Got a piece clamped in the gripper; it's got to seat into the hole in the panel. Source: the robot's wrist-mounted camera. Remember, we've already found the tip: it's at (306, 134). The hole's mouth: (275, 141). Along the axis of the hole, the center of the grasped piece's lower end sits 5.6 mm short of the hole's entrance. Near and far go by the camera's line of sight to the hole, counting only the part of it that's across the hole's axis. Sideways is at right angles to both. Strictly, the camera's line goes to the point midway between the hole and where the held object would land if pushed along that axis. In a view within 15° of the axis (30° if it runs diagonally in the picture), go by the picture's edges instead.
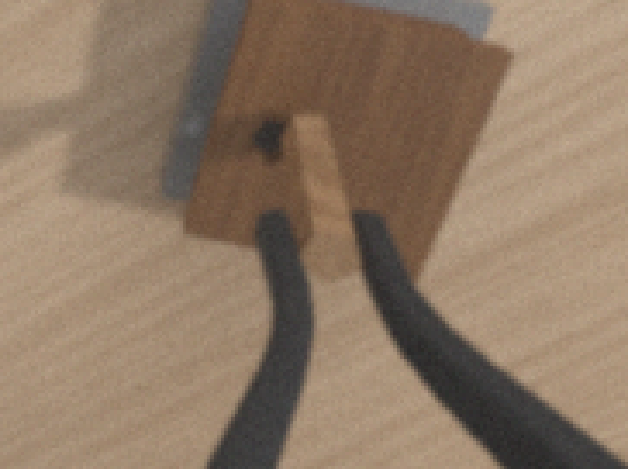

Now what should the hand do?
Swing the piece's rear end 5 degrees to the right and 4 degrees away from the viewer, pivoting on its tip. Roll it 11 degrees clockwise, as seen from its rear end. Move the piece 7.1 mm to the left and 2.1 mm away from the viewer. Then slide it straight in.
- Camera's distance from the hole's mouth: 20.1 cm
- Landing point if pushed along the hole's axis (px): (301, 123)
